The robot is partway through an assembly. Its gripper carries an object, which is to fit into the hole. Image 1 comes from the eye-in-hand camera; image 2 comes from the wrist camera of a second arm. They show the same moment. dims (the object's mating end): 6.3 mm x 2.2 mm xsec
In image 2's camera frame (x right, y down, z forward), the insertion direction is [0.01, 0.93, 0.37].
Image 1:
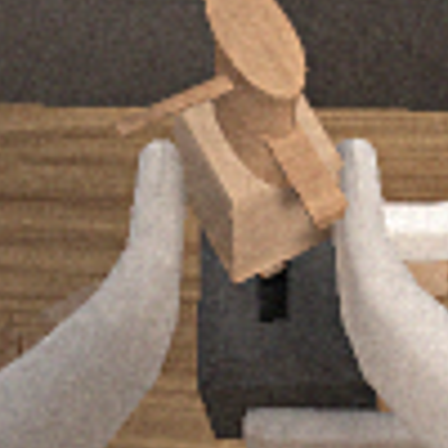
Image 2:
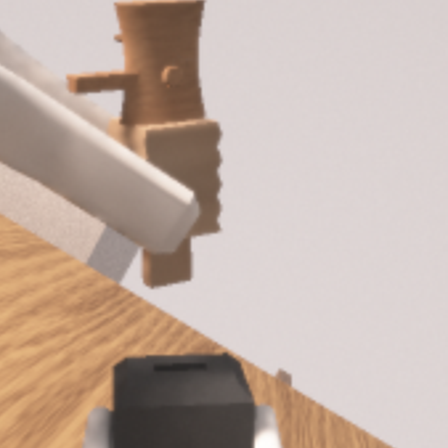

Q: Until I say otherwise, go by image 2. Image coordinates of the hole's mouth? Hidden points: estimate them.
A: (179, 367)
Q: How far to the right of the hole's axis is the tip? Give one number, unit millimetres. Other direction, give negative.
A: -1.4
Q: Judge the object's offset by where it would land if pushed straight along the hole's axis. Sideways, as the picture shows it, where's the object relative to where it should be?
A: Too far left
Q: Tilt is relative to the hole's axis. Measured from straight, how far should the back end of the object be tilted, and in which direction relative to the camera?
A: 5°, away from the camera
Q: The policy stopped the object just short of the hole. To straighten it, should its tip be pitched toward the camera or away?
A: Its tip should be pitched toward the camera.
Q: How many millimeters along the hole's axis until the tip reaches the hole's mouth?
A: 11.8 mm
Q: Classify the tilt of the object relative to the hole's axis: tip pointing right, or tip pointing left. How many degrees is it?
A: 0°
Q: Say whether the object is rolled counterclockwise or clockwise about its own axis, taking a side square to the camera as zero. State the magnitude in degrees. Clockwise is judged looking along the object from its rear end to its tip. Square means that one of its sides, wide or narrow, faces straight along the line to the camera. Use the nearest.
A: 29° counterclockwise
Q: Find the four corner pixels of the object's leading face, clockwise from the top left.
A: (142, 284), (183, 276), (191, 280), (150, 289)
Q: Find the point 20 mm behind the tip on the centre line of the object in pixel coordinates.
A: (163, 128)
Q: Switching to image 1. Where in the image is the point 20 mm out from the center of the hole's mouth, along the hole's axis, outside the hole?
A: (253, 188)
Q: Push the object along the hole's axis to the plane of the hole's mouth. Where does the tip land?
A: (269, 300)
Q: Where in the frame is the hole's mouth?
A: (273, 287)
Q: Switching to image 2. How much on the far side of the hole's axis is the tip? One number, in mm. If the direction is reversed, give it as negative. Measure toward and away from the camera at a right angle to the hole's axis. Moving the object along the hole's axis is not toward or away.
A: 0.3
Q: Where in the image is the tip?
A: (167, 282)
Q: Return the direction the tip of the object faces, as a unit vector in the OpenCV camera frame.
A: [0.01, 0.89, 0.46]
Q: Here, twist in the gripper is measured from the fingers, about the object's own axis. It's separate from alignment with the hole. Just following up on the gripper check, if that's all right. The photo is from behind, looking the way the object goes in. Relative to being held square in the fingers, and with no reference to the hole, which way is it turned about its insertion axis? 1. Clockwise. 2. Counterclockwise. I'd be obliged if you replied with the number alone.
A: 2
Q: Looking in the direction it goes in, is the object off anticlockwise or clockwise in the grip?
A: anticlockwise
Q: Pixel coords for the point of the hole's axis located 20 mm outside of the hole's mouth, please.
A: (176, 220)
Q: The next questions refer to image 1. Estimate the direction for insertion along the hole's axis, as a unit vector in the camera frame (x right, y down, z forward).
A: [0.07, 0.49, 0.87]
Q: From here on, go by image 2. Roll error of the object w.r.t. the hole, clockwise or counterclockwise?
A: counterclockwise
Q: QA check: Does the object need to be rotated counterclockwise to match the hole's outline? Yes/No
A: No
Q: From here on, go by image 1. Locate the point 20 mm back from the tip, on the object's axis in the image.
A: (256, 134)
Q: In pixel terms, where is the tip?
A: (258, 245)
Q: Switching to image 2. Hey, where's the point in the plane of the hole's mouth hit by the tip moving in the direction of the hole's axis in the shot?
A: (169, 366)
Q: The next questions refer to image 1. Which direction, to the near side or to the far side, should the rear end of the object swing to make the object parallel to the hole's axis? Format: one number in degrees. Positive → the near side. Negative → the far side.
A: -1
